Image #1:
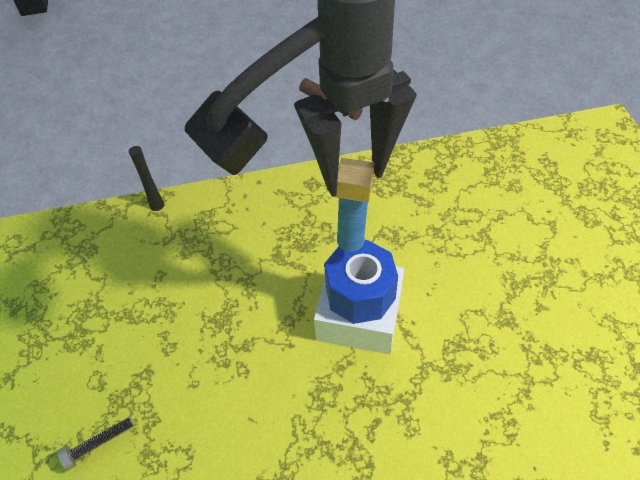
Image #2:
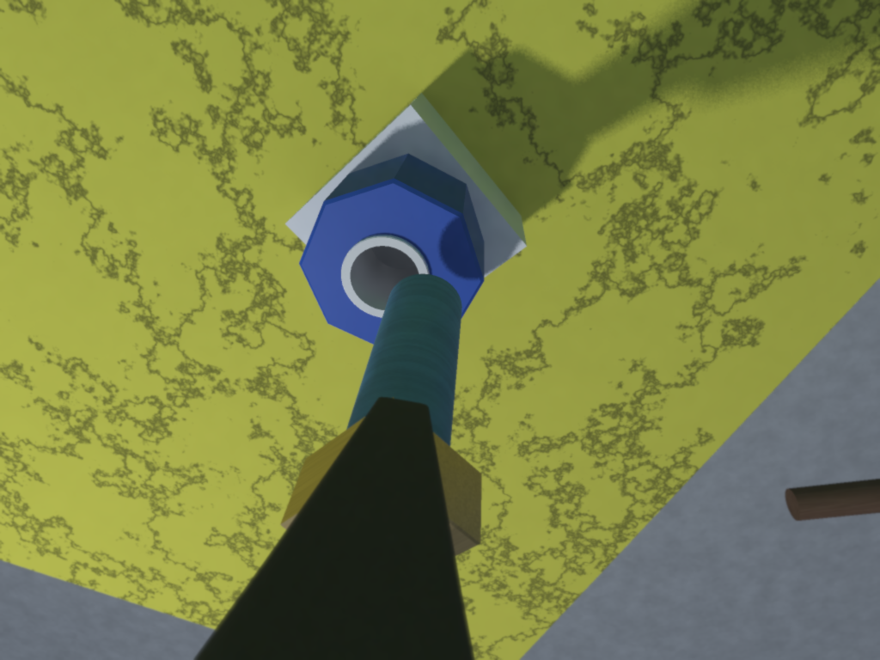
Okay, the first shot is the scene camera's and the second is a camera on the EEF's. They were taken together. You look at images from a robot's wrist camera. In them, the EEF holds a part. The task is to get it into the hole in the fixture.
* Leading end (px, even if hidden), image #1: (350, 242)
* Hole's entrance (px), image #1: (363, 268)
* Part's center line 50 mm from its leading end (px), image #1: (352, 209)
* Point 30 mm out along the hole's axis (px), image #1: (363, 251)
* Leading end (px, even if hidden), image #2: (425, 304)
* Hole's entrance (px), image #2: (384, 279)
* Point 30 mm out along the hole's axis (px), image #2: (372, 312)
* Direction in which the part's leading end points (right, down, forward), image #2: [0.08, -0.53, 0.84]
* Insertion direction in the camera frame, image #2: [0.07, -0.48, 0.87]
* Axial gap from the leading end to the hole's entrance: 26.1 mm
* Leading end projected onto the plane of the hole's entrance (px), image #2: (431, 276)
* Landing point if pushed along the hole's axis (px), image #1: (350, 256)

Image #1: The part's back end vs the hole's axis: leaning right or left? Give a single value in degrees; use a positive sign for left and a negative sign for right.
-2.6

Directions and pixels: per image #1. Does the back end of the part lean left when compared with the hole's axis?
No

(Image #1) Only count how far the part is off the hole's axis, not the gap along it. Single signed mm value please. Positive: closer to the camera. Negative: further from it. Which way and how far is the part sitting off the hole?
-13.8

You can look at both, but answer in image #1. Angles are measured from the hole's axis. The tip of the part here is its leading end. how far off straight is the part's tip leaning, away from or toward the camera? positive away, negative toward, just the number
-1.7°

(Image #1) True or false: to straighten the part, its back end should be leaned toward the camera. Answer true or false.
true

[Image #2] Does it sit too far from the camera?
No.

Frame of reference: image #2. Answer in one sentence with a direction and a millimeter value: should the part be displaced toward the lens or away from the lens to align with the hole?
It should be displaced 7.4 mm away from the lens.
